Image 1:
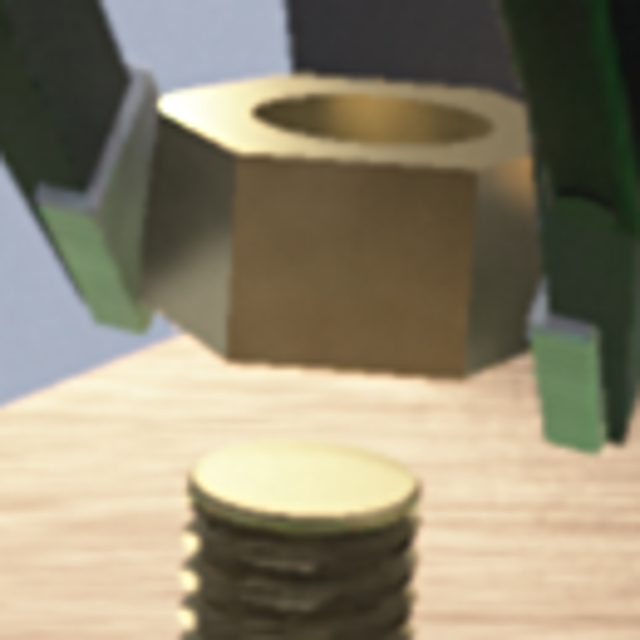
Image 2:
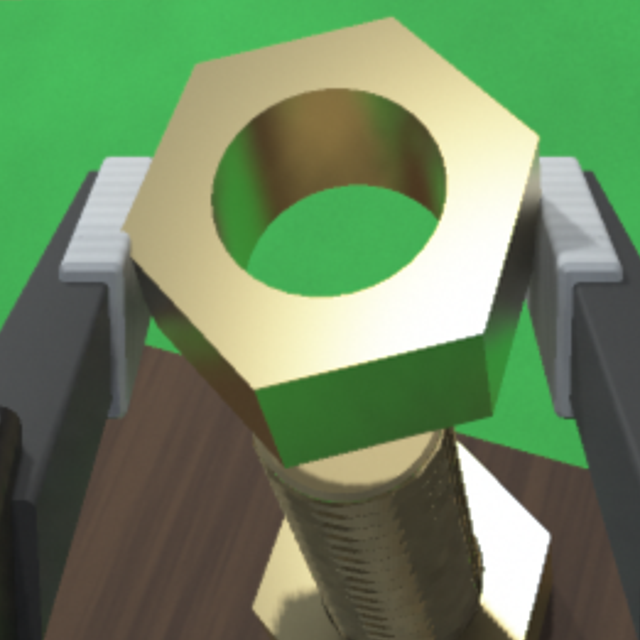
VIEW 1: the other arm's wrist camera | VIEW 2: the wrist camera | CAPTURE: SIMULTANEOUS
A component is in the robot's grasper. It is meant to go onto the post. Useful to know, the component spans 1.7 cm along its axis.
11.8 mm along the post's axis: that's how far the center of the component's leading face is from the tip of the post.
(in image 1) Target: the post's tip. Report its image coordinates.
[305, 475]
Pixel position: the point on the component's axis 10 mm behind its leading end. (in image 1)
[367, 201]
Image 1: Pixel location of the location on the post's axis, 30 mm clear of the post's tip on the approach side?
[325, 115]
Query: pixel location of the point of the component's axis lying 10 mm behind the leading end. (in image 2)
[338, 228]
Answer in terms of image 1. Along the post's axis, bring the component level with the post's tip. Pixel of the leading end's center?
[351, 455]
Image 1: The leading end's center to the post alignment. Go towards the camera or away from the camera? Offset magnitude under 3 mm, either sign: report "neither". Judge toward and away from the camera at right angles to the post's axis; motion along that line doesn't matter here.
towards
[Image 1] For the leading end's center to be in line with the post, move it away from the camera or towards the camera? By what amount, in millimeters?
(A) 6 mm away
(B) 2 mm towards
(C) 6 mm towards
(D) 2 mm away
C
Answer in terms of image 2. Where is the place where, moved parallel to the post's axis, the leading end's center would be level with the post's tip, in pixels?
[366, 336]
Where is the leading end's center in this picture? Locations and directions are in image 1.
[359, 318]
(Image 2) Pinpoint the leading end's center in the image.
[351, 280]
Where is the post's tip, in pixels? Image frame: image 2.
[346, 399]
